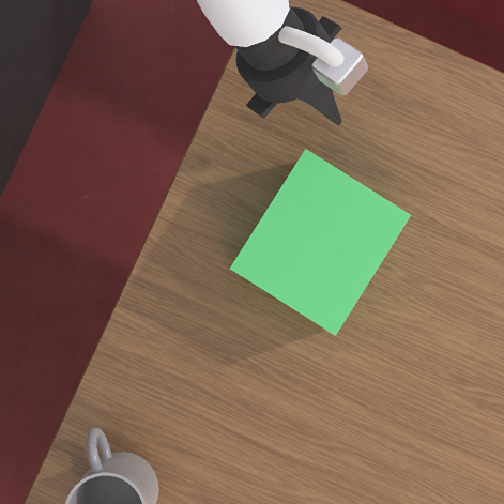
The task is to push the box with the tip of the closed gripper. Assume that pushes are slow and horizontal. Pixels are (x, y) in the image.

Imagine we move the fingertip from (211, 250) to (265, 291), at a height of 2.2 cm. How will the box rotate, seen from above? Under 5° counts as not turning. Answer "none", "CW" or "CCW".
CCW
